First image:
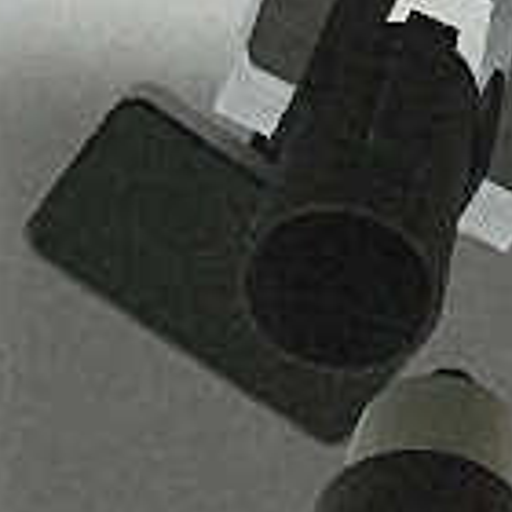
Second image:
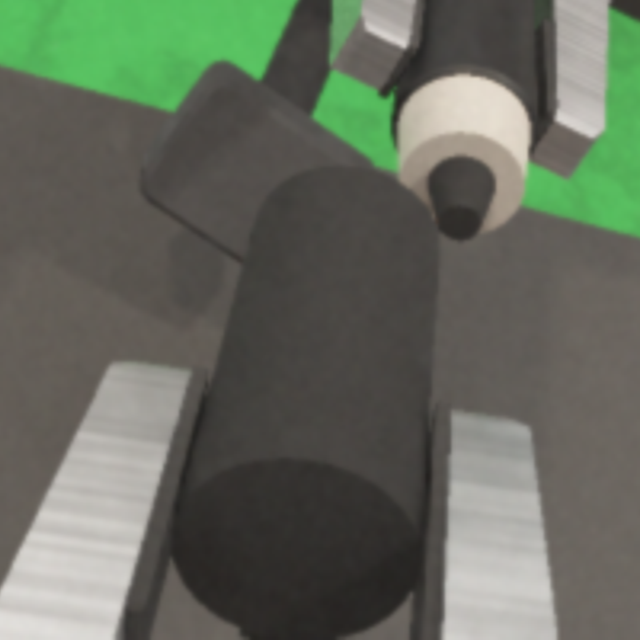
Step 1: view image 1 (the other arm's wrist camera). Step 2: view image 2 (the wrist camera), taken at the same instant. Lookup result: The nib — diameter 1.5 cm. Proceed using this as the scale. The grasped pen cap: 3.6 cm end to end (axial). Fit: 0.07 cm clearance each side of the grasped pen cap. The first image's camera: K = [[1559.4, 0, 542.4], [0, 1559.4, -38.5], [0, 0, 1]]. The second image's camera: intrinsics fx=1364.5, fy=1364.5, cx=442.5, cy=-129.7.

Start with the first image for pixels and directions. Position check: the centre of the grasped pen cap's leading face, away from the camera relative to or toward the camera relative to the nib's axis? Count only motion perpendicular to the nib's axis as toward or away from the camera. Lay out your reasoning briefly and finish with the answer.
Leading end at (338, 291), nib at (450, 389)
Gap along the axis ≈ 7.6 mm
Pushed straight on, it lands at (322, 345)
Its miss has a component of 14.4 px toward the camera
Scale that way ≈ 9.62 px/mm
Offset = 14.4 / 9.62 = 1.5 mm
Answer: toward

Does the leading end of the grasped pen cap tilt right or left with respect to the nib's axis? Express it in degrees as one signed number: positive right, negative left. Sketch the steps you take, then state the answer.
Leading end at (338, 291)
30 mm back along its center line: (387, 123)
If it were straight, that would be at (390, 119)
The difference has a component of 1.5 px left
At about 9.56 px/mm, that's 1.5 / 9.56 = 0.2 mm
Its rear end leans asin(0.2 / 30) = 0° that way
Answer: 0

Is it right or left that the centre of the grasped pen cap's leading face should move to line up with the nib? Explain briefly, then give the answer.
Leading end at (338, 291), nib at (450, 389)
Gap along the axis ≈ 7.6 mm
Pushed straight on, it lands at (322, 345)
Its miss has a component of 134.8 px left
Scale that way ≈ 12.04 px/mm
Offset = 134.8 / 12.04 = 11.2 mm
Answer: right

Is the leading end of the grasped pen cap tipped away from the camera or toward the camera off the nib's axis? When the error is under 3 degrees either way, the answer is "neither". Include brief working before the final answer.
Leading end at (338, 291)
30 mm back along its center line: (387, 123)
If it were straight, that would be at (390, 119)
The difference has a component of 4.2 px away from the camera
At about 8.23 px/mm, that's 4.2 / 8.23 = 0.5 mm
Its rear end leans asin(0.5 / 30) = 1° that way, so its leading end points toward the camera
Answer: neither
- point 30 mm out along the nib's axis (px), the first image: (484, 194)
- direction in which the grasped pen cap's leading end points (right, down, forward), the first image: [-0.05, 0.39, -0.92]
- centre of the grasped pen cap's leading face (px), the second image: (346, 242)
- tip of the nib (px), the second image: (459, 223)
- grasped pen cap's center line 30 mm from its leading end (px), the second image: (305, 492)
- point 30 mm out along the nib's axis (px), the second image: (449, 455)
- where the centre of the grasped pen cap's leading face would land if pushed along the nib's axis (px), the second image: (353, 194)
